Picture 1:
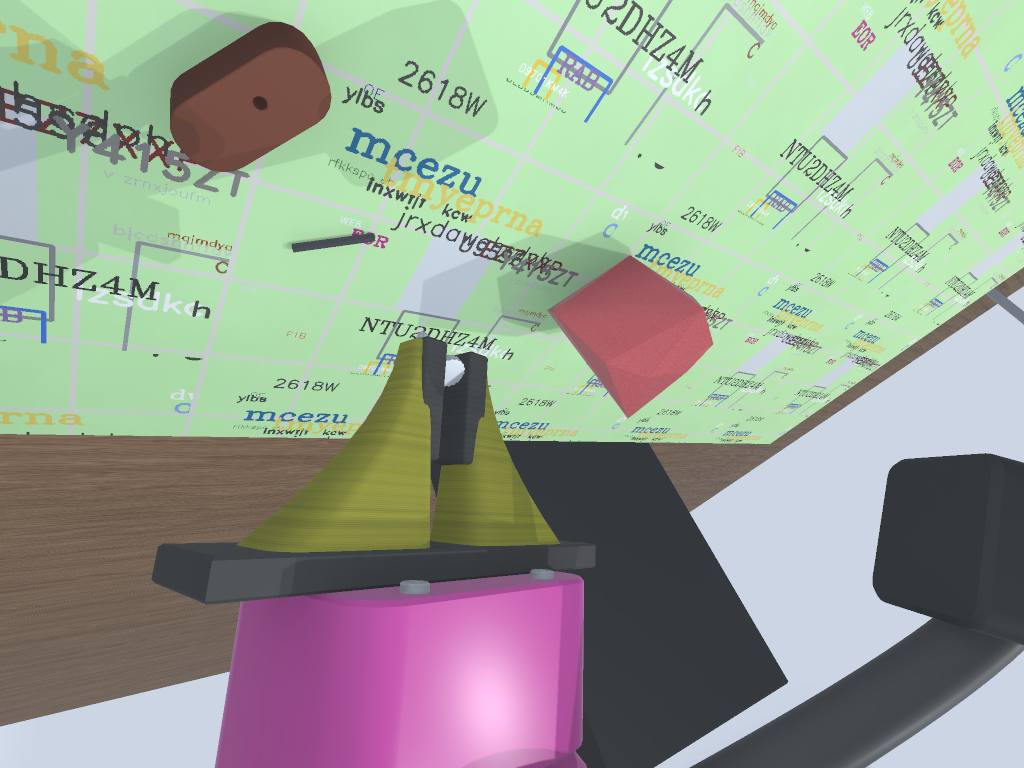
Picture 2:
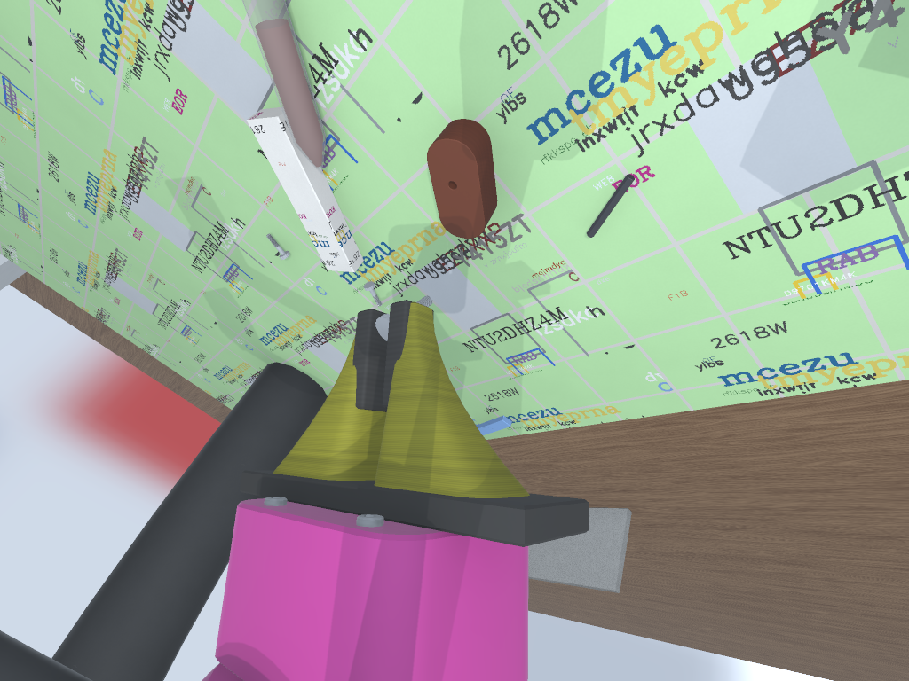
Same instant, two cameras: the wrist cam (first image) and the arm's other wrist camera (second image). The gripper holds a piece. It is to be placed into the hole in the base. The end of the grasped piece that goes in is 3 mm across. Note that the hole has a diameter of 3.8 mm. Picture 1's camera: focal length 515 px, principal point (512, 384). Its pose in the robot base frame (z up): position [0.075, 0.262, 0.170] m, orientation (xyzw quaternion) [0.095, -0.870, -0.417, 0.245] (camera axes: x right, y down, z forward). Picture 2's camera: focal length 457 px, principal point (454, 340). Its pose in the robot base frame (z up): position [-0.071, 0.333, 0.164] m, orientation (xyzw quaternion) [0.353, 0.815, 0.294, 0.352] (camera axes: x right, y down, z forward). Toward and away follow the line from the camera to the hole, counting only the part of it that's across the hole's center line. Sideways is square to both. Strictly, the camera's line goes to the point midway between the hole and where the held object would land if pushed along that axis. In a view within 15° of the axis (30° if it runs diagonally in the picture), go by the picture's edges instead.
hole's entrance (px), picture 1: (260, 103)
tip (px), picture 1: (421, 336)
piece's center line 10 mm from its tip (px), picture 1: (437, 356)
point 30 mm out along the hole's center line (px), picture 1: (269, 159)
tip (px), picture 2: (428, 300)
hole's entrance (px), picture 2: (452, 185)
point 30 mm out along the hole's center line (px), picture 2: (424, 226)
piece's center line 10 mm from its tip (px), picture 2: (405, 316)
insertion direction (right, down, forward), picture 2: [0.37, -0.73, 0.58]
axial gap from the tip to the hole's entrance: 82.4 mm
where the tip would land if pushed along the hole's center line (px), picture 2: (514, 154)
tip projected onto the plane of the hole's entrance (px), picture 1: (359, 158)
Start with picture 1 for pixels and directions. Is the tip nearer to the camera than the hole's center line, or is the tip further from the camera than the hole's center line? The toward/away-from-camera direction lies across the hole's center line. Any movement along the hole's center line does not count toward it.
further
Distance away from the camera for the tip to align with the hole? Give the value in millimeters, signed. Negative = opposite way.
-21.1
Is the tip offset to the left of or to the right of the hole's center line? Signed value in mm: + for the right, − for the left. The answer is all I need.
24.5
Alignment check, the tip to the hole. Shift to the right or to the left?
left
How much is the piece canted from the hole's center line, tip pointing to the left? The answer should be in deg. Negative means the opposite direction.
9
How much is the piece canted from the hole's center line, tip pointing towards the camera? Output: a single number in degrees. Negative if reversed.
-17
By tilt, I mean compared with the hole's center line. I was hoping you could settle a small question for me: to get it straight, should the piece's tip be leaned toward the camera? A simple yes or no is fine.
Yes
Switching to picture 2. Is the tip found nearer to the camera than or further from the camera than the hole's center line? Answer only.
nearer
